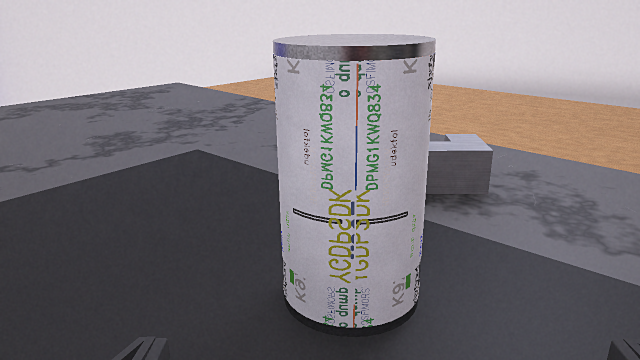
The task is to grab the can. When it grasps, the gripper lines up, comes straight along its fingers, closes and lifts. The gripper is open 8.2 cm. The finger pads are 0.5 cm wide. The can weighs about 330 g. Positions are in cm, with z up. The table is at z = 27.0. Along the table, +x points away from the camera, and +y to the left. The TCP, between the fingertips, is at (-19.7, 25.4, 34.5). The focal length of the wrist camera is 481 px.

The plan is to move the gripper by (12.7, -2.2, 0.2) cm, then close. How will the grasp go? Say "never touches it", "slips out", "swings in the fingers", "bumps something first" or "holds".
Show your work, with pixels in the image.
Open fingertips: (304, 146) and (494, 145)
Their height above the table: 7.7 cm
Way in: a finger hits the can at (299, 157).
Answer: bumps something first
